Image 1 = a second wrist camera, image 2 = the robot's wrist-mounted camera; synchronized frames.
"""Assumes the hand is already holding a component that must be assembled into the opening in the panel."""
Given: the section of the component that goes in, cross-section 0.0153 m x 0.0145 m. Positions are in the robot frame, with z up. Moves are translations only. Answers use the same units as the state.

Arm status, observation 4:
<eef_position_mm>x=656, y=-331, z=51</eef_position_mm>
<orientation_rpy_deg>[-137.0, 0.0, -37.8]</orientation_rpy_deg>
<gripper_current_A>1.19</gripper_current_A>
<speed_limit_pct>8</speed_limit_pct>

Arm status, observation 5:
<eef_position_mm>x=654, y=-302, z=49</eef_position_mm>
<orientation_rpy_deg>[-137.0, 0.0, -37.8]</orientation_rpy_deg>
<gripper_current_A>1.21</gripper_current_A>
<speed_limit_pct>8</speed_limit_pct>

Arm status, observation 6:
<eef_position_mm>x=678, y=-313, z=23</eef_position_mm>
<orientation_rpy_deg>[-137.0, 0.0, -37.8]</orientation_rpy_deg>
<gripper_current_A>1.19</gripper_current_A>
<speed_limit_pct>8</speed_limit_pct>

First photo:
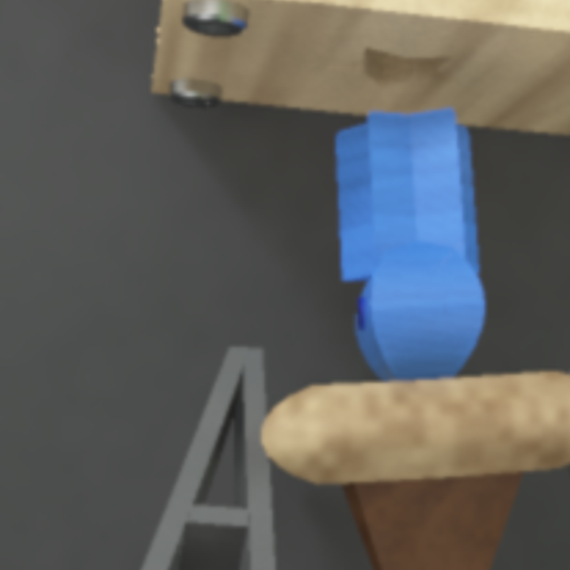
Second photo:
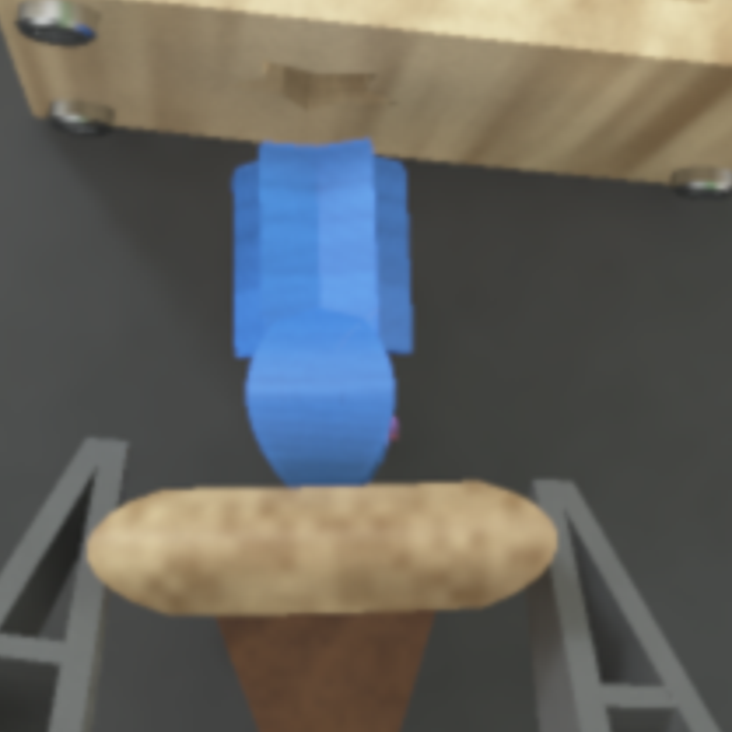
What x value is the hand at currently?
678 mm
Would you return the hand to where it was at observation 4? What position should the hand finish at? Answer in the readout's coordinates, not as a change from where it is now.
x=656, y=-331, z=51
